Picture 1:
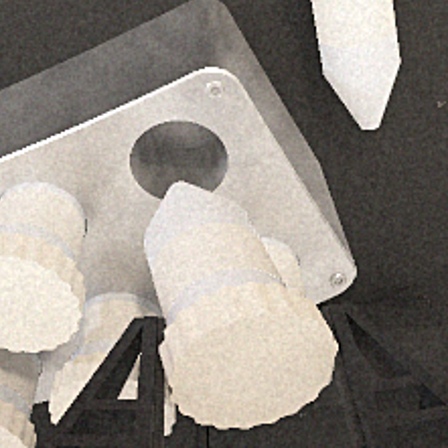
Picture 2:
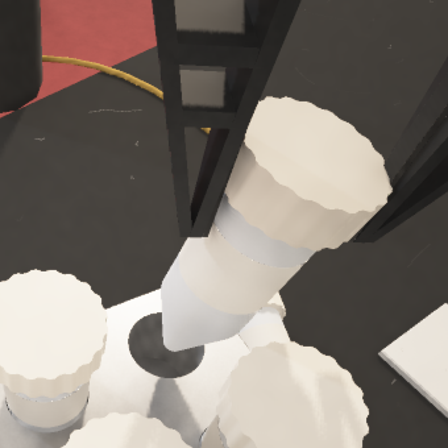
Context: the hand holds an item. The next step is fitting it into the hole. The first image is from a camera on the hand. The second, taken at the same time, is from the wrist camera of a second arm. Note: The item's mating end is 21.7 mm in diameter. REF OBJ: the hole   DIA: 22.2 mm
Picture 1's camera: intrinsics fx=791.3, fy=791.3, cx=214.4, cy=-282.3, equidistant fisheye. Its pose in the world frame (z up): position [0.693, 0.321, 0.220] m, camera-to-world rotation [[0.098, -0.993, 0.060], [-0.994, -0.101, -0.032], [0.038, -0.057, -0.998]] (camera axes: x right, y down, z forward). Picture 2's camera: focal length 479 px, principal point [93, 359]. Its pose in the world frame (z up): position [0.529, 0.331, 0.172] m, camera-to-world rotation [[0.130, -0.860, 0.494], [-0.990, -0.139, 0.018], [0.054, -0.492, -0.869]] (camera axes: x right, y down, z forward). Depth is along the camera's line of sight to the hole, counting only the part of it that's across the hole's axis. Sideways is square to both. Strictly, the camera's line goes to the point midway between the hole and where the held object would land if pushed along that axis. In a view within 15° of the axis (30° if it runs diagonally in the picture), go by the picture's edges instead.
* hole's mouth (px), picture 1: [178, 162]
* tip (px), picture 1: [180, 191]
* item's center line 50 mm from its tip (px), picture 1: [237, 331]
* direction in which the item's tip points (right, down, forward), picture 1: [-0.22, 0.05, 0.97]
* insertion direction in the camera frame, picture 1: [-0.04, 0.06, 1.00]
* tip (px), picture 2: [172, 342]
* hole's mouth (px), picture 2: [166, 343]
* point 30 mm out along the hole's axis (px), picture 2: [190, 276]
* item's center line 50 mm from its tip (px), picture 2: [277, 204]
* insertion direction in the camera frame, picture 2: [-0.05, 0.49, 0.87]
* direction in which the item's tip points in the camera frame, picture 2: [-0.24, 0.47, 0.85]
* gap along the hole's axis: 0.0070 m
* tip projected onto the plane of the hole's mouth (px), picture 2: [167, 355]
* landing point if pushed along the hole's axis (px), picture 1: [180, 176]
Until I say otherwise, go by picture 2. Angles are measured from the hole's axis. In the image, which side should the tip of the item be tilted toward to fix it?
Right
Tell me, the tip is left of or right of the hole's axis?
right
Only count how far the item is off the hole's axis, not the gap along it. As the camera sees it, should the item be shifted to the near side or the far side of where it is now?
the far side
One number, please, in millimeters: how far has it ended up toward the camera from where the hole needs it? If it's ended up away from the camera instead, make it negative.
+3.5 mm
